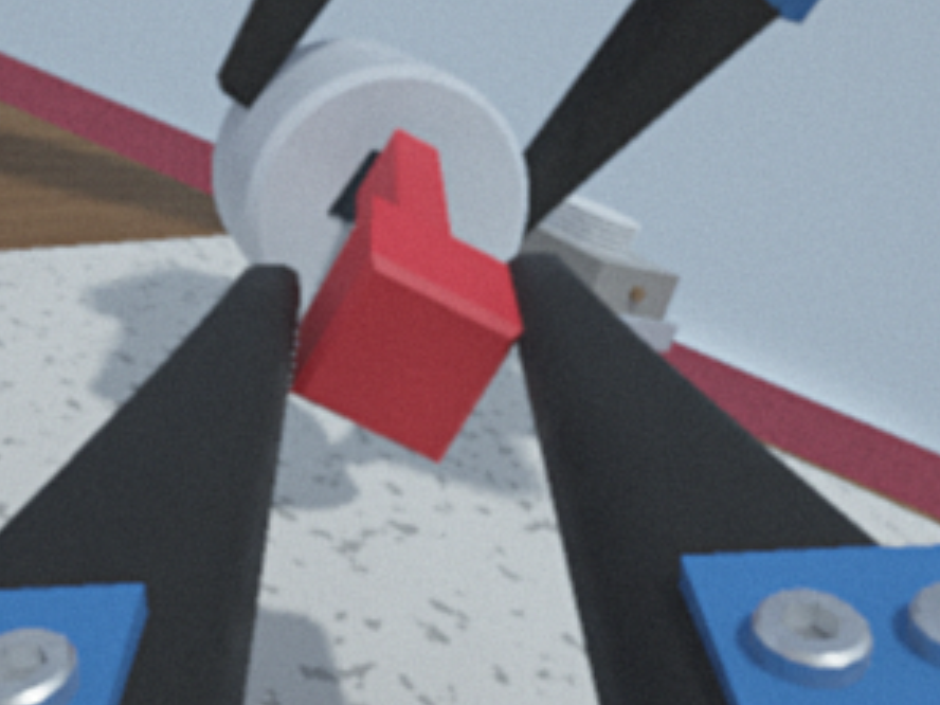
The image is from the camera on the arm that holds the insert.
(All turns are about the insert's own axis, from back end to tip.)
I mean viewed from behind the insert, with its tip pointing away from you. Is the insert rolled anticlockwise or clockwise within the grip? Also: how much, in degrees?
clockwise, 31.2°
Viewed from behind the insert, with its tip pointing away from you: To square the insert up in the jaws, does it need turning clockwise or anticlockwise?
anticlockwise
